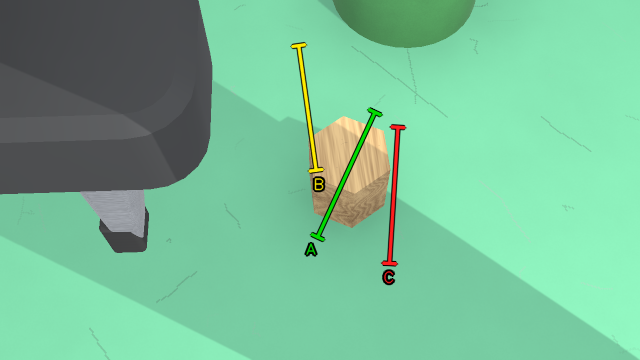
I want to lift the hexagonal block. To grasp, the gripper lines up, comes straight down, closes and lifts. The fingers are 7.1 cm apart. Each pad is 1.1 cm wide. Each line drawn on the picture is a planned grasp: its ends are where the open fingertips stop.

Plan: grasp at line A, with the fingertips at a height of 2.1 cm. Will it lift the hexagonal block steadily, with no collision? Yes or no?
Yes

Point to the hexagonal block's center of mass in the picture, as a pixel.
[347, 173]
